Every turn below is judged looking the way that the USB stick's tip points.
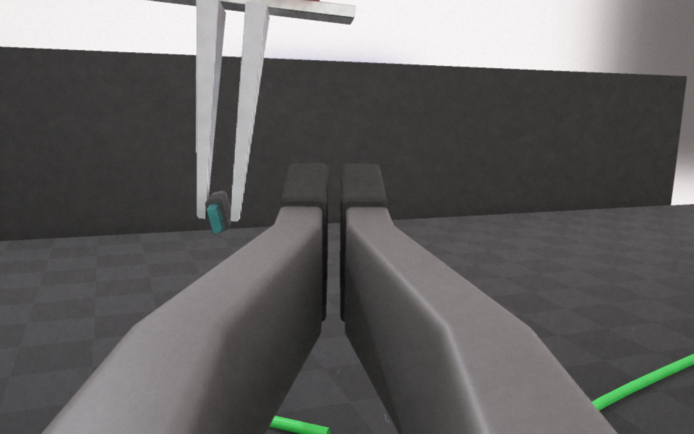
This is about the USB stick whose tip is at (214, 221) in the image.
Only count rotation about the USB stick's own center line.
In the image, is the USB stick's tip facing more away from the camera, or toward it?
Toward

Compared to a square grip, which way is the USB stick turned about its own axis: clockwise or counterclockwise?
Clockwise

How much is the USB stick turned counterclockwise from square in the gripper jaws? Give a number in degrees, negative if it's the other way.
-19
